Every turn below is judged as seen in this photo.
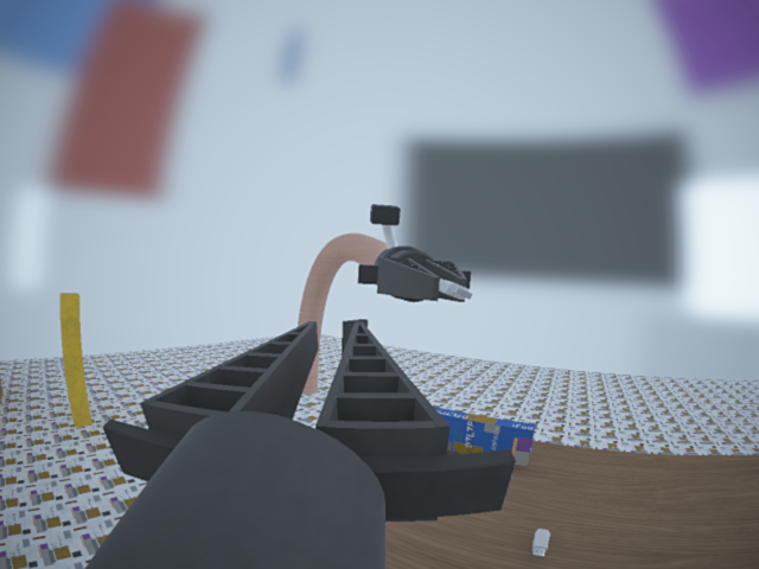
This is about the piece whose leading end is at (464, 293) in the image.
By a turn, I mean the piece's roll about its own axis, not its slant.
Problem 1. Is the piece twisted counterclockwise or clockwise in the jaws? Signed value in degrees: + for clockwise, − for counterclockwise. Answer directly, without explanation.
19
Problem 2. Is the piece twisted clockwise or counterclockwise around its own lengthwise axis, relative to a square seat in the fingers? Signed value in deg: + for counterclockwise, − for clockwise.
-19
